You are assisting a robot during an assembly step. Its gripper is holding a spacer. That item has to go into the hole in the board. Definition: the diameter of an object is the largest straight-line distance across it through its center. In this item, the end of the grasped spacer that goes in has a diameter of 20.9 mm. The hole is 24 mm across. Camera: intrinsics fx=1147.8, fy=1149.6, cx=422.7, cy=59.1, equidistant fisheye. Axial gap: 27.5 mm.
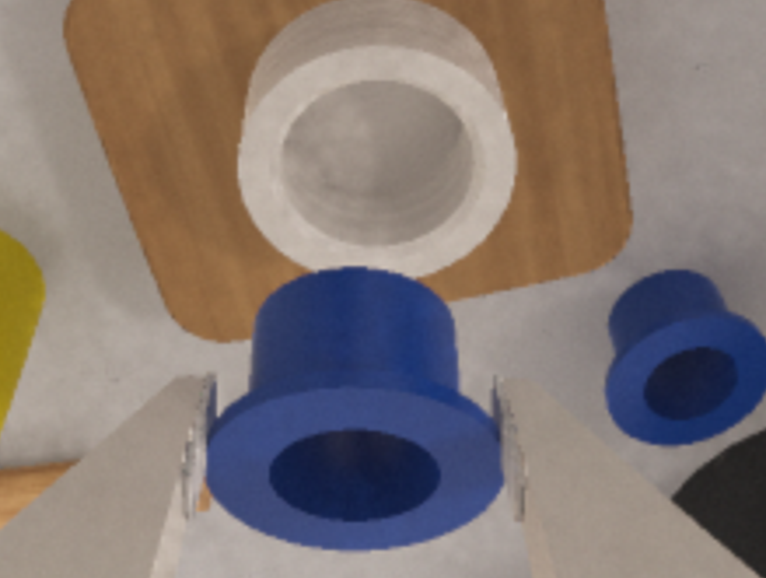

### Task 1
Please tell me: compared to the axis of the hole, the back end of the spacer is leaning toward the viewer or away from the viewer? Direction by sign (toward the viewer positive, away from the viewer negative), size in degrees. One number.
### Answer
-10
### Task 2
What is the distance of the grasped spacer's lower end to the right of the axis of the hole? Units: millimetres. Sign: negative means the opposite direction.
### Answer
-3.4
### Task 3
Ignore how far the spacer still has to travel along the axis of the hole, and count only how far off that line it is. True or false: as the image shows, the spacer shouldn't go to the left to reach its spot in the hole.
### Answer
True
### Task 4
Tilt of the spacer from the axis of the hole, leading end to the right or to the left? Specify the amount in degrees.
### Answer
Right, 1 degree
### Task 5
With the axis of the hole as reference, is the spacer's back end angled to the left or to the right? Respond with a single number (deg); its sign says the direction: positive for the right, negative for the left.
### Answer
-1
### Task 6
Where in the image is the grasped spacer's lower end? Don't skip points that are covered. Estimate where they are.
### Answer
(354, 335)
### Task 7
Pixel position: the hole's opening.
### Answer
(377, 172)
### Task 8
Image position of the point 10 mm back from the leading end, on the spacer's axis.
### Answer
(354, 413)
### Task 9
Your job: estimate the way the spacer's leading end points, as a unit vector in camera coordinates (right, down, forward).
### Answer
[-0.04, -0.59, 0.81]
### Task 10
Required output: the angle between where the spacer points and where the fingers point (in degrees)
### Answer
24 degrees
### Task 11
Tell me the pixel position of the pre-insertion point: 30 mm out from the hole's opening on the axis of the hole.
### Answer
(387, 329)
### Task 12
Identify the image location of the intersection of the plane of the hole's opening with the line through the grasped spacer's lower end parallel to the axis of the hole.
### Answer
(350, 192)
